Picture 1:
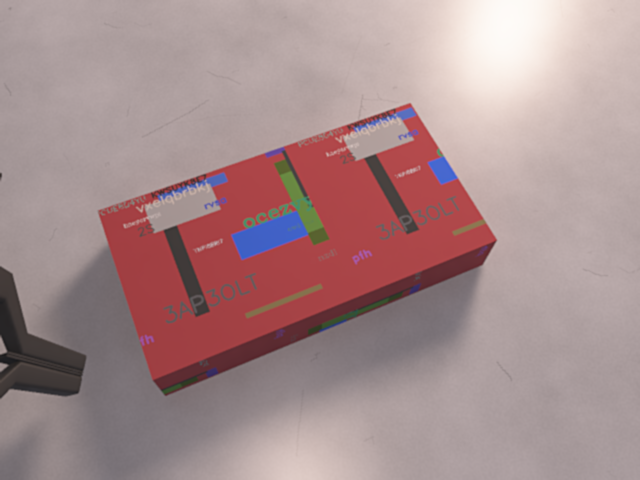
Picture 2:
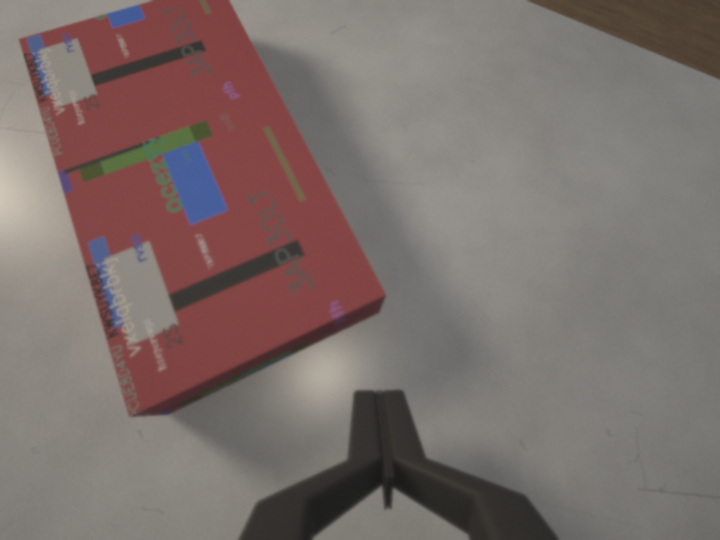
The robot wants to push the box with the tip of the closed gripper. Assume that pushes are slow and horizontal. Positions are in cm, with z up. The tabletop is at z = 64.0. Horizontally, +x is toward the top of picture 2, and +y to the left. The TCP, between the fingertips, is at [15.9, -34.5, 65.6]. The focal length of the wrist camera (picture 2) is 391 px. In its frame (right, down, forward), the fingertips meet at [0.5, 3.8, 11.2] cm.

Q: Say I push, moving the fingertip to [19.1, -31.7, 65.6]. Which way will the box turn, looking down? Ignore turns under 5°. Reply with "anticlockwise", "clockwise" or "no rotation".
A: no rotation

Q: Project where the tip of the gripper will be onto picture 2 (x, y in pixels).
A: [288, 294]
